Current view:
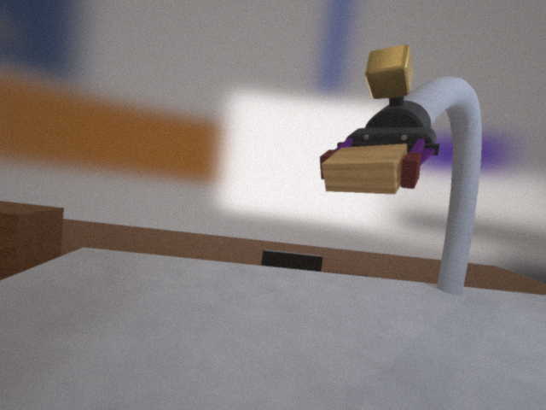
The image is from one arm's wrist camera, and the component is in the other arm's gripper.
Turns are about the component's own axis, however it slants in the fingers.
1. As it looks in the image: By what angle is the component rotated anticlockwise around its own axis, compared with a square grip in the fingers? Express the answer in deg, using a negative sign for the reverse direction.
5

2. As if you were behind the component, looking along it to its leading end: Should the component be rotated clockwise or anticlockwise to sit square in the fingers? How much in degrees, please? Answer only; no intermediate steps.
anticlockwise, 5°

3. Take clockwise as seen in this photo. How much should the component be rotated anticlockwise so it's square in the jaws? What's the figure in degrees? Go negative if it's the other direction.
-5
